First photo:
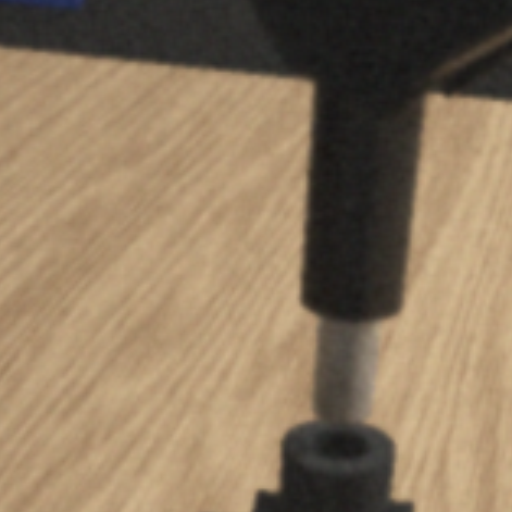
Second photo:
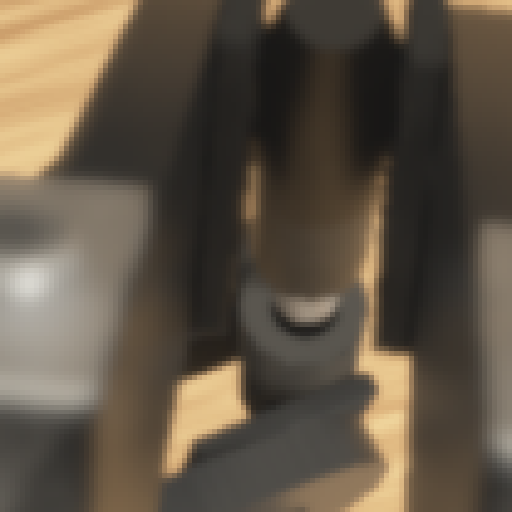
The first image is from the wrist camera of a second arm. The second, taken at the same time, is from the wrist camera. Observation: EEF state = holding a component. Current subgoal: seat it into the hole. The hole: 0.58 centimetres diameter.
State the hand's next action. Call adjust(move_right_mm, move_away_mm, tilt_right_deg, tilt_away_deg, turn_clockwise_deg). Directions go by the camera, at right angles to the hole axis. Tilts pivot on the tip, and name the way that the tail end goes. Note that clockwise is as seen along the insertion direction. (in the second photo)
adjust(0.0, 0.0, 0, 0, 0)
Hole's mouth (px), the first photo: (339, 445)
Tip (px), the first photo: (340, 417)
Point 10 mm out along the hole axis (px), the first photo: (347, 342)
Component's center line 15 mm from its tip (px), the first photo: (355, 255)
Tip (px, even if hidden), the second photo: (305, 293)
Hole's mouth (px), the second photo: (304, 304)
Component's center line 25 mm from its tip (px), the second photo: (317, 177)
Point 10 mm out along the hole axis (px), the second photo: (309, 263)
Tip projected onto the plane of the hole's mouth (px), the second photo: (304, 304)
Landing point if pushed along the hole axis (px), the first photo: (338, 445)

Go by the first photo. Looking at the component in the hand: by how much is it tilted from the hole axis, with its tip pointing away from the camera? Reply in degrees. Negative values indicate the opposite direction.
0
